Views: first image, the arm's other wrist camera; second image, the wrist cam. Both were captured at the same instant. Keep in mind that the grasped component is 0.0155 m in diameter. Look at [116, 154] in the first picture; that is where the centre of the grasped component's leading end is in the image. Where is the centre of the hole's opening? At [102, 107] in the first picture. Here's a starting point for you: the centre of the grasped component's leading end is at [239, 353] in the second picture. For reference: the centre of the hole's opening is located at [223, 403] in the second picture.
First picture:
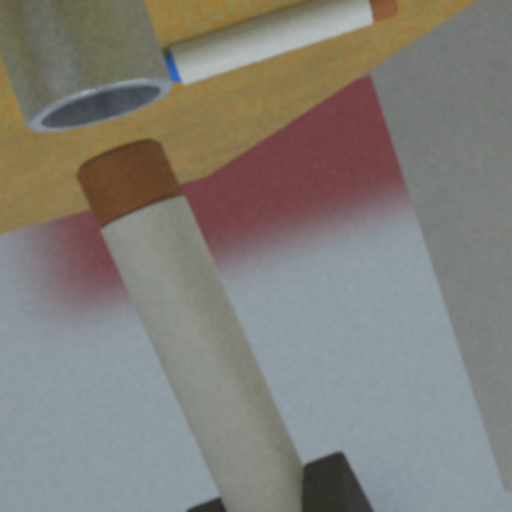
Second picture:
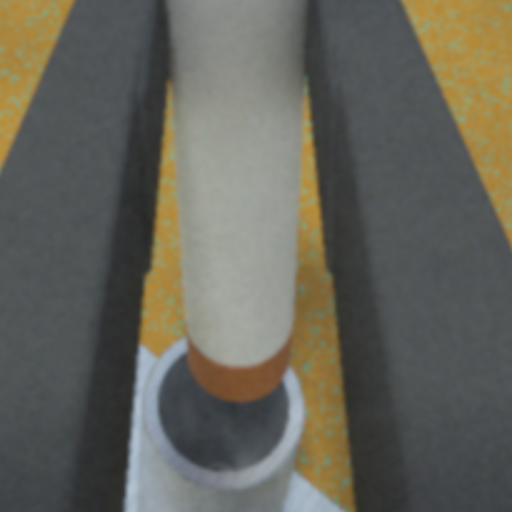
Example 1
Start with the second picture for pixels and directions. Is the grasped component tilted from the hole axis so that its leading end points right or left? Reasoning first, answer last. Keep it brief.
Leading end at [239, 353]
50 mm back along its center line: [237, 145]
If it were straight, that would be at [271, 146]
The difference has a component of 33.2 px left
At about 8.23 px/mm, that's 33.2 / 8.23 = 4.0 mm
Its back end leans asin(4.0 / 50) = 5° that way, so its leading end points right
Answer: Right
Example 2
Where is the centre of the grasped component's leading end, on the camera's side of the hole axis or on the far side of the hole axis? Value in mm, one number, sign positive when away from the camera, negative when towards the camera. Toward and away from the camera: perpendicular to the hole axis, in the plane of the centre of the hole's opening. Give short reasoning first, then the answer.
The second picture: leading end at [239, 353], hole at [223, 403]
The first picture: leading end at [116, 154], hole at [102, 107]
Let g be the gap along the axis, d the offset away from the second picture's camera, and s the offset to the right in the second picture
s ≈ 1.1 mm
In the second picture it looks 7.0 mm out along the axis: 0.44 g + 0.9 d - 0.01 s = 7.0
In the first picture it looks 8.1 mm out along the axis: 0.98 g + 0.2 d + 0.04 s = 8.1
Solving: g = 7.4 mm, d = 4.2 mm
Answer: 4.2
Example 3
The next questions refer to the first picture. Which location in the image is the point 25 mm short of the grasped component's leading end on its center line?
[176, 287]
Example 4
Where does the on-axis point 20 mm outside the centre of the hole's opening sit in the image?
[142, 222]
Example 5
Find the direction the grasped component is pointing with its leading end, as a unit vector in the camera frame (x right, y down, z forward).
[-0.39, -0.92, -0.08]
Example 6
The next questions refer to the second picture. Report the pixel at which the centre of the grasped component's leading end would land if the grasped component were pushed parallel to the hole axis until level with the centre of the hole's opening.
[235, 378]
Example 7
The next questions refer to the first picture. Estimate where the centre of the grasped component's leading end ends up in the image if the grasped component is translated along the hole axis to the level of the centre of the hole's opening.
[102, 113]
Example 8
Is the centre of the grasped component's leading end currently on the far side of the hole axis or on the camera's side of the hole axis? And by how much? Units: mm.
4.4 mm to the far side
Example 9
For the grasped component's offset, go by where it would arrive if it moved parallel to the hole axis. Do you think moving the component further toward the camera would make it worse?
No
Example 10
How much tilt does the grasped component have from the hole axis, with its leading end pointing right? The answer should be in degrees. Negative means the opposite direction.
-4
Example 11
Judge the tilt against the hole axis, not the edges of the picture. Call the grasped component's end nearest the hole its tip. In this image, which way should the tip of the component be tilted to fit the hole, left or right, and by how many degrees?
Right, 4 degrees
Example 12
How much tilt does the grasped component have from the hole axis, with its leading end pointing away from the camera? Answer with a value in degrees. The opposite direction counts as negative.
1
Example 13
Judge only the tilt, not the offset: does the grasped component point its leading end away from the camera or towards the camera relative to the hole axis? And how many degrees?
1 degree away
